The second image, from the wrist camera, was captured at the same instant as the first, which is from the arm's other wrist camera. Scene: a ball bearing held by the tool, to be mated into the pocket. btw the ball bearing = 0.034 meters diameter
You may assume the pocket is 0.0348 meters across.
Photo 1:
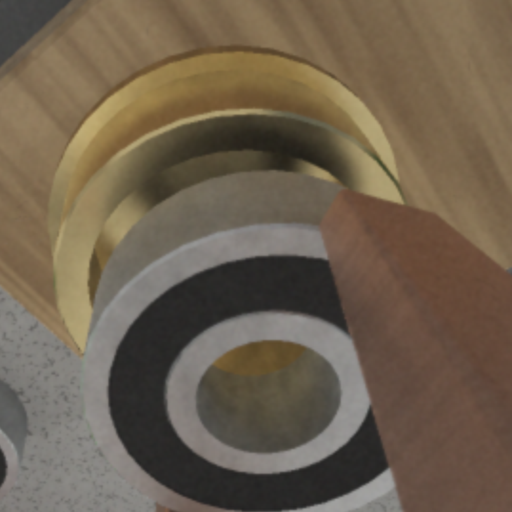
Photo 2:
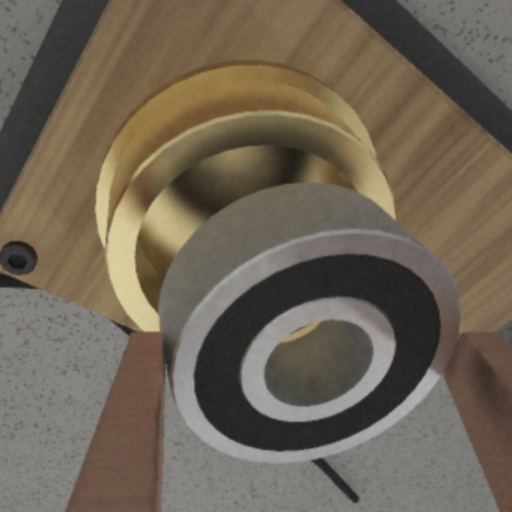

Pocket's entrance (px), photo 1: (231, 287)
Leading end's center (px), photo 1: (253, 326)
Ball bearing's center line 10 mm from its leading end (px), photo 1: (264, 384)
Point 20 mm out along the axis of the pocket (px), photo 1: (253, 404)
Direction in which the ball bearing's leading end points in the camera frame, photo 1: [0.06, -0.52, 0.85]
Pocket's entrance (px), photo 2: (252, 258)
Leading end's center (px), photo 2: (285, 304)
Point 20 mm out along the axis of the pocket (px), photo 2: (281, 352)
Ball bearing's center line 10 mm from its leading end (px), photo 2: (311, 352)
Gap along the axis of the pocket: 10.8 mm
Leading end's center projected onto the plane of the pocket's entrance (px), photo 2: (269, 259)
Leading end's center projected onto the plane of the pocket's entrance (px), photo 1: (240, 270)
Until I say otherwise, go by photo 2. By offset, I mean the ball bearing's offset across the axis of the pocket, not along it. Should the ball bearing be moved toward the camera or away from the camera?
toward the camera
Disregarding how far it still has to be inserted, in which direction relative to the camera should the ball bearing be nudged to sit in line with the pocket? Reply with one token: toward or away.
toward
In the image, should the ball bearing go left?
Yes
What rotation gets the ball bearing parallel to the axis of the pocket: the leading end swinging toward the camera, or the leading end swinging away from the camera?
Toward
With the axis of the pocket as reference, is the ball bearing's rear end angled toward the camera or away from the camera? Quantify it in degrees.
2 degrees toward
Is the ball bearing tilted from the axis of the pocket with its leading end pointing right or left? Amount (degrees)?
6 degrees left
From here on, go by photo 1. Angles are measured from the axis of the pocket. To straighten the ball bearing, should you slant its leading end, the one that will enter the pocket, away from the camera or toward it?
toward
